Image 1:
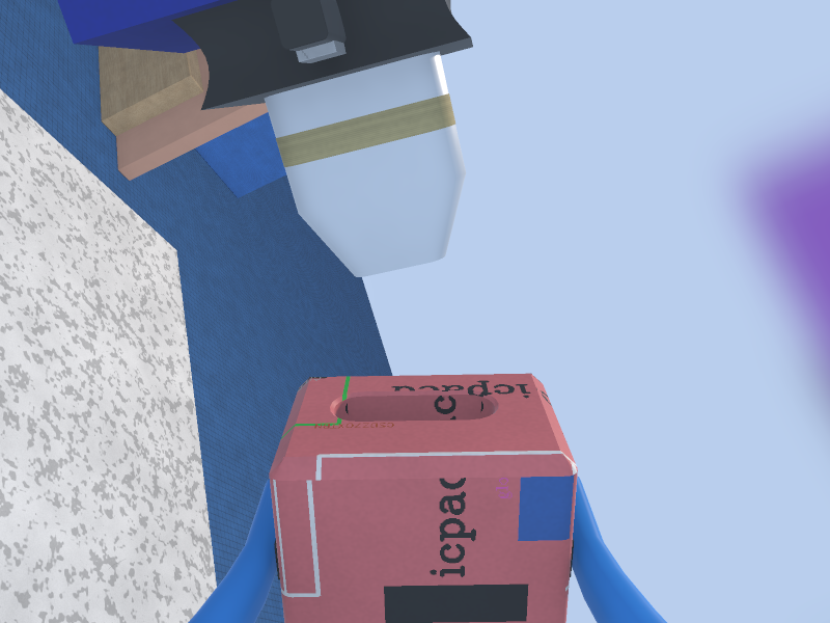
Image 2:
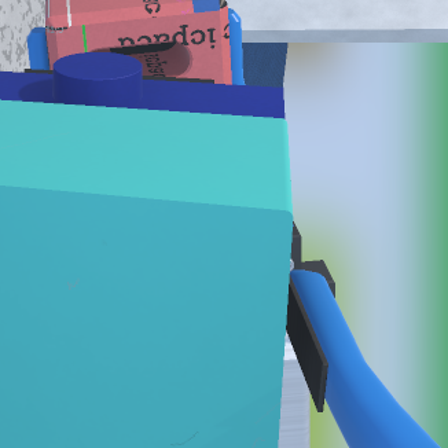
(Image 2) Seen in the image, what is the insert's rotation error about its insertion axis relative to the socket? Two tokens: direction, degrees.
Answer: clockwise 5
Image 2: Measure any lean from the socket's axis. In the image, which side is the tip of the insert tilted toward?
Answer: Right
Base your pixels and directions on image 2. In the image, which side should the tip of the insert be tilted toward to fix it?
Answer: Left
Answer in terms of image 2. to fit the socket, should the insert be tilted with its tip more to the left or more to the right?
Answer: left
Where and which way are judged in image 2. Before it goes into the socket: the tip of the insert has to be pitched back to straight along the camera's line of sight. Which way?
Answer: Toward the lens
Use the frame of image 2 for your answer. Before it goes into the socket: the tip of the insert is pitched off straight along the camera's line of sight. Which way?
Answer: Away from the lens
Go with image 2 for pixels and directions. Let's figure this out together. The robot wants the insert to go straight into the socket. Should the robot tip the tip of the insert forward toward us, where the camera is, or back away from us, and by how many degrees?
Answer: Forward toward us, 5 degrees.
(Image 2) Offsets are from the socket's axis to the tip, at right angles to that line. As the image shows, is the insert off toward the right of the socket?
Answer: No
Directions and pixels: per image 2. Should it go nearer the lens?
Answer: No
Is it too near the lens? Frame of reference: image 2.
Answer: Yes
